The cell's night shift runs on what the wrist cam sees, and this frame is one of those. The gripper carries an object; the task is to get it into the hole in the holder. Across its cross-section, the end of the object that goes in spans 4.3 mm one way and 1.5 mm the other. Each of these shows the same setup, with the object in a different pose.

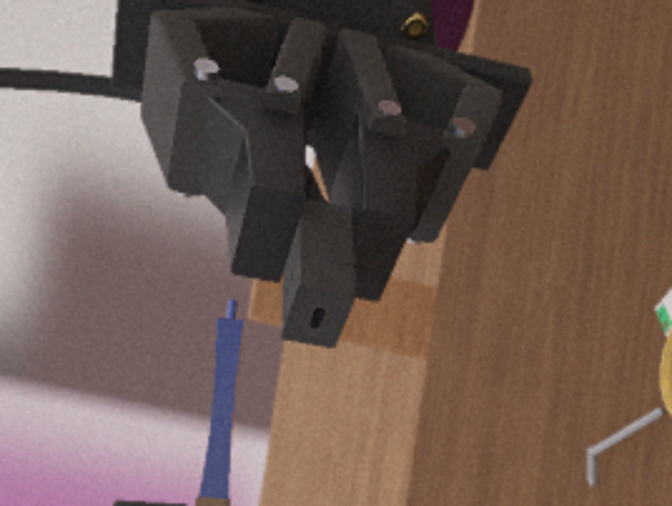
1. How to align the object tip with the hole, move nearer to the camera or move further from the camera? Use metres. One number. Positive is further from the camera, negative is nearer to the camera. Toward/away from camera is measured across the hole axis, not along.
+0.0064

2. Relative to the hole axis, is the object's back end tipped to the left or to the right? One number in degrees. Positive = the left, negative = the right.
+1.0

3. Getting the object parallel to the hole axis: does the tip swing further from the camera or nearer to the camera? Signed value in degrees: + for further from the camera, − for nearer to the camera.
+2.0
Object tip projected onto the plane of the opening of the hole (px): [234, 287]

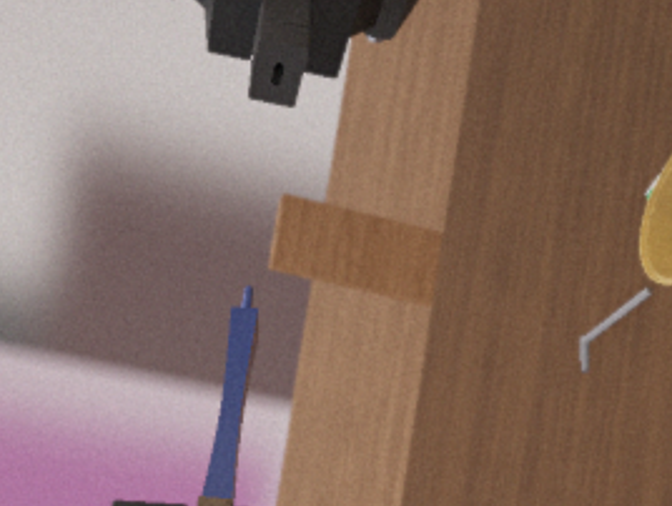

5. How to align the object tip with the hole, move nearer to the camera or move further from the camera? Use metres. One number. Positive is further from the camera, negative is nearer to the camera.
+0.0024

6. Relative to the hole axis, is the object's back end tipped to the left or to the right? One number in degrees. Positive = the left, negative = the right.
+3.0

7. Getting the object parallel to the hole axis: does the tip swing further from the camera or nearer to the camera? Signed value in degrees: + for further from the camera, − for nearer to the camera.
+4.1
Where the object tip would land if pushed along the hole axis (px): [267, 62]

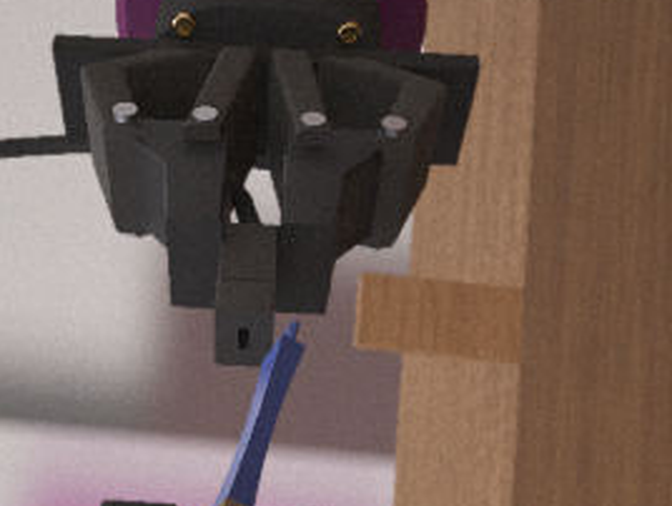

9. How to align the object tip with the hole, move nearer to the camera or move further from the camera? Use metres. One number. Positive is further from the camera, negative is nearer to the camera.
+0.0038

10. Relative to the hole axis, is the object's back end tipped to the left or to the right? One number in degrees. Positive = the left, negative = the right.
+11.4
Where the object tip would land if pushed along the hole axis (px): [292, 324]

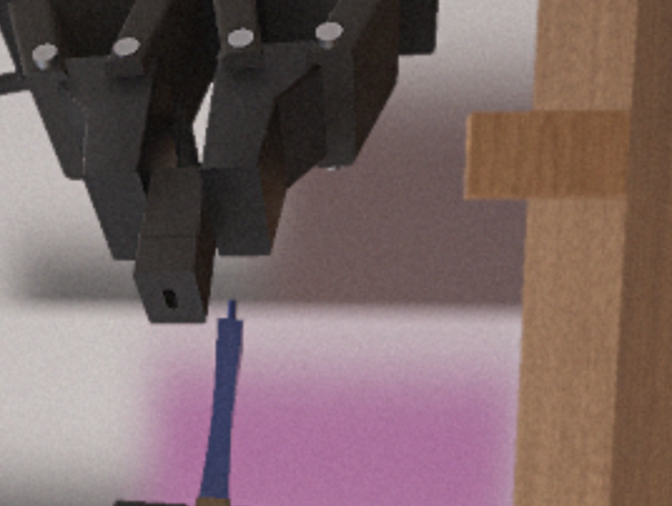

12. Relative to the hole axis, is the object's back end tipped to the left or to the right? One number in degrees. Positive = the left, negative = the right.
-0.6

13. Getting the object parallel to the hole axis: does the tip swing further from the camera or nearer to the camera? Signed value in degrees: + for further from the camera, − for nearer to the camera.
-5.5
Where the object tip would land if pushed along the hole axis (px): [233, 303]

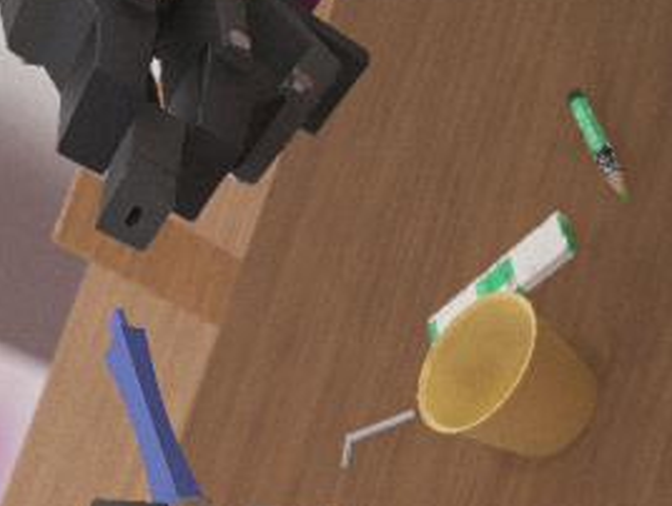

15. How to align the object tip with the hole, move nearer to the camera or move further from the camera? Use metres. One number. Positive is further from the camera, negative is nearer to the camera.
0.0000

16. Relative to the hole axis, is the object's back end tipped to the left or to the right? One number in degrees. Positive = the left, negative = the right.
-20.4

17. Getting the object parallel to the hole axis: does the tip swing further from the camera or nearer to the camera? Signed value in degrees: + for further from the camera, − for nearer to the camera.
-5.8
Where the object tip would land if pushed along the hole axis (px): [134, 216]

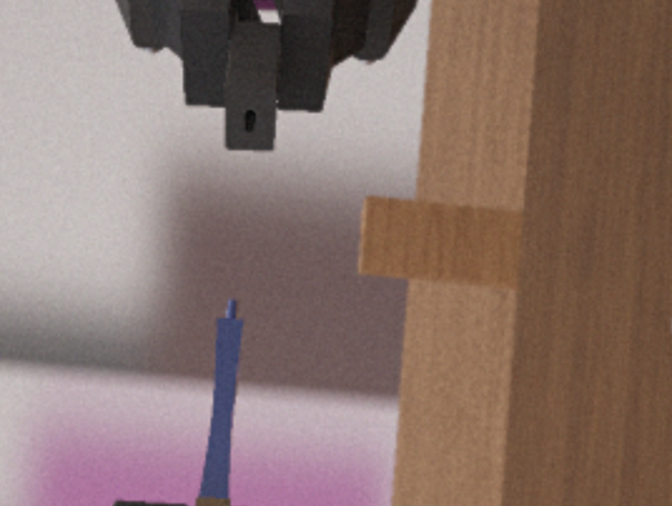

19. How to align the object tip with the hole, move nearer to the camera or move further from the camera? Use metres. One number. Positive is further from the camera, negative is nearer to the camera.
0.0000

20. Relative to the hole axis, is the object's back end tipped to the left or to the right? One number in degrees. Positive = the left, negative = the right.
0.0

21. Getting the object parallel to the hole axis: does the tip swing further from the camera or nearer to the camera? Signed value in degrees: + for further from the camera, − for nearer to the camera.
0.0
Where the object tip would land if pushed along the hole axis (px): [249, 121]

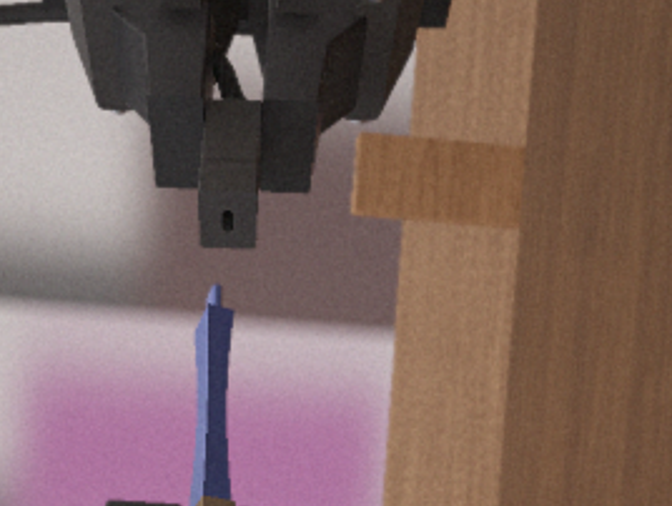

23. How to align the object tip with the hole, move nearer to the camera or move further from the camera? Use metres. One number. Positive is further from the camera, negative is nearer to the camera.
+0.0026

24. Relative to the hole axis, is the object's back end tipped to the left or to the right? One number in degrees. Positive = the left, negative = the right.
-2.2

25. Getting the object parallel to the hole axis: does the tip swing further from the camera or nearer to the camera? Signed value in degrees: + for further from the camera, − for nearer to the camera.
-0.3
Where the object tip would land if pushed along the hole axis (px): [220, 208]

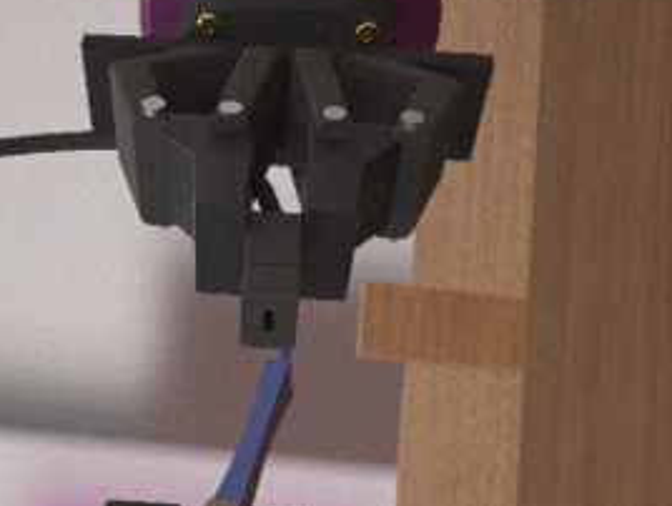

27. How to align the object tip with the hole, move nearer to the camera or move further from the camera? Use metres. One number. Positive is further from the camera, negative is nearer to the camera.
+0.0001

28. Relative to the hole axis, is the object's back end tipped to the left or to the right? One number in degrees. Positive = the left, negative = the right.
+10.3

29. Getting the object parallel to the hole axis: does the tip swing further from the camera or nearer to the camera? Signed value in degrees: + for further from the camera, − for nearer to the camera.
-6.8
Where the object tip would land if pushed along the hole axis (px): [288, 322]
